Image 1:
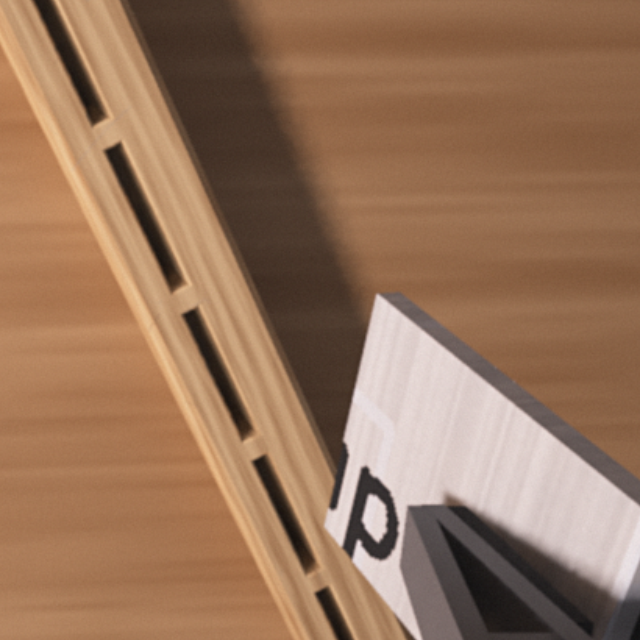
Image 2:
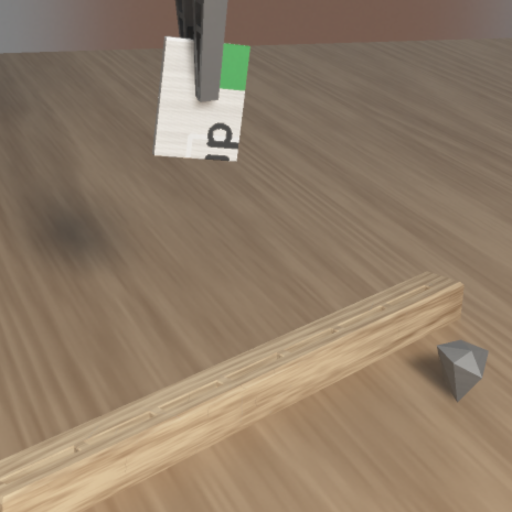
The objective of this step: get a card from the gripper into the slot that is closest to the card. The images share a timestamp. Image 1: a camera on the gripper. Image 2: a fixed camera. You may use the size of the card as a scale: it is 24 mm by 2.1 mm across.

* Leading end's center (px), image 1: (358, 414)
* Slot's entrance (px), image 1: (148, 219)
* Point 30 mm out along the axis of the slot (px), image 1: (208, 280)
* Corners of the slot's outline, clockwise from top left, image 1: (105, 151), (122, 142), (189, 285), (173, 293)
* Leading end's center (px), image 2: (194, 158)
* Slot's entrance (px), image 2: (191, 395)
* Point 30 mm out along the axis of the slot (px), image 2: (194, 302)
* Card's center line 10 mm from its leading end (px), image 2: (198, 122)
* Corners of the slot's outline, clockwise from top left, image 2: (159, 407), (216, 380), (223, 383), (165, 410)
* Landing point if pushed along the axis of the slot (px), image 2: (188, 394)
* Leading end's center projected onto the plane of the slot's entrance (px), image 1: (151, 213)

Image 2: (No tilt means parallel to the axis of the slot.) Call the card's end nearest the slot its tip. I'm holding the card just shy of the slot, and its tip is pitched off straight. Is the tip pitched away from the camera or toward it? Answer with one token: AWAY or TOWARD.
TOWARD

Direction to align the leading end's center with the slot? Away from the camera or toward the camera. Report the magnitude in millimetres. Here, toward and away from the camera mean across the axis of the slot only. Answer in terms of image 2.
Toward, 0.2 mm

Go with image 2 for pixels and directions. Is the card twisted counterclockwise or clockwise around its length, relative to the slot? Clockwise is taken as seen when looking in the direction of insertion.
Clockwise

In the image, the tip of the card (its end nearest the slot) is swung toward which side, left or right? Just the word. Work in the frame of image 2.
left

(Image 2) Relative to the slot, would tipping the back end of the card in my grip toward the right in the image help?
No

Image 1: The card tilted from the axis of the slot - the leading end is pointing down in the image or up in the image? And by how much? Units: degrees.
Up, 8°

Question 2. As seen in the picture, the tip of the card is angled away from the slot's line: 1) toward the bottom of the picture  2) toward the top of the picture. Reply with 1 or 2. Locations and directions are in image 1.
2

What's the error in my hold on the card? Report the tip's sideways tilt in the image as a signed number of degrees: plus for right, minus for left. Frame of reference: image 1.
-7°

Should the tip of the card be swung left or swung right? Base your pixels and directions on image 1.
It should be swung right.
